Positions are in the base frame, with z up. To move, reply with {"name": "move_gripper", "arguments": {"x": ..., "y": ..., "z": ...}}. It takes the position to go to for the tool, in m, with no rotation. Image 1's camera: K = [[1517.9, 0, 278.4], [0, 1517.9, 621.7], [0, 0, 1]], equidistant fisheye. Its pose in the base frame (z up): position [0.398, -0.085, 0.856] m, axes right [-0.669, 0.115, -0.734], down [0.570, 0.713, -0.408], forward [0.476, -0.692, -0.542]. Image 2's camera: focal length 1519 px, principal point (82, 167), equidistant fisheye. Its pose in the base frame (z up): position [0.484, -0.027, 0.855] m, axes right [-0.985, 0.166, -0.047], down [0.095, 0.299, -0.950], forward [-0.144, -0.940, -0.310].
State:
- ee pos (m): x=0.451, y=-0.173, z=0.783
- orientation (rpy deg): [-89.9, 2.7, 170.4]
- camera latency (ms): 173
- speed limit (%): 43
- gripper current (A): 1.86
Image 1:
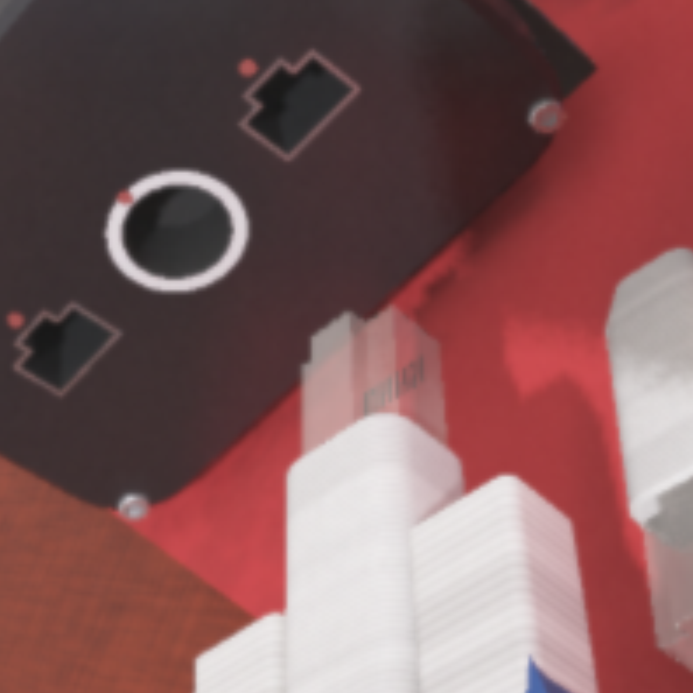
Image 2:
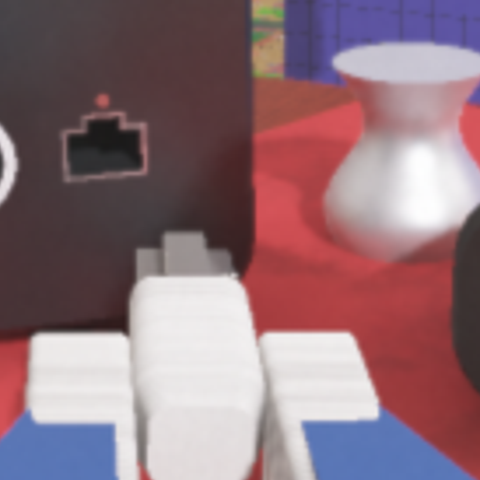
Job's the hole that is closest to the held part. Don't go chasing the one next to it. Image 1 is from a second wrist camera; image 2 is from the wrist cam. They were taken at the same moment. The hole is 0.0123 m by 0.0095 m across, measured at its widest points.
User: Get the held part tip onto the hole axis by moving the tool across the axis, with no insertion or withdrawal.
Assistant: {"name": "move_gripper", "arguments": {"x": 0.451, "y": -0.173, "z": 0.783}}

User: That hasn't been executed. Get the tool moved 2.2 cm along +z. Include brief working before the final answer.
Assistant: Now at x=0.451, y=-0.173, z=0.783
Move by x=0.000, y=0.000, z=0.022
x: 0.451 + 0.000 = 0.451
y: -0.173 + 0.000 = -0.173
z: 0.783 + 0.022 = 0.805
=> {"name": "move_gripper", "arguments": {"x": 0.451, "y": -0.173, "z": 0.805}}
